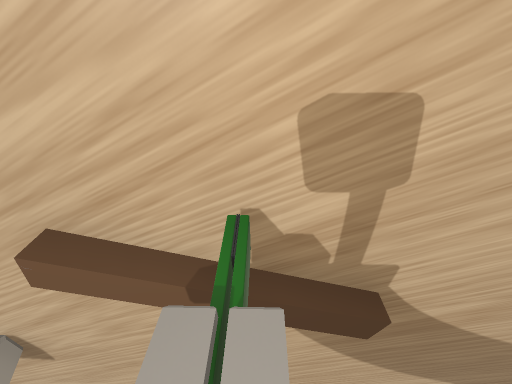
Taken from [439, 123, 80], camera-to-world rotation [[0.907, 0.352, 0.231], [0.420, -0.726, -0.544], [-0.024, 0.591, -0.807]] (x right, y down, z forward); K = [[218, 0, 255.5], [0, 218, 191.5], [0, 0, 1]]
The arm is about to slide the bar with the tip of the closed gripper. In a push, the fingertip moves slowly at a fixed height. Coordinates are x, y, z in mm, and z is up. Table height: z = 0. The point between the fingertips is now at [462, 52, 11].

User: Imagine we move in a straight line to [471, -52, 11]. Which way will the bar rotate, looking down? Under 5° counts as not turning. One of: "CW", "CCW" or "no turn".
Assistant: CCW

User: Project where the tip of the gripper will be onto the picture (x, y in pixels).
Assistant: [196, 325]

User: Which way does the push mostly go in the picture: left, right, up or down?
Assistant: down

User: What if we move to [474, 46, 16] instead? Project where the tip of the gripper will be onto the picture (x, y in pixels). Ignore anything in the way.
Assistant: [256, 256]
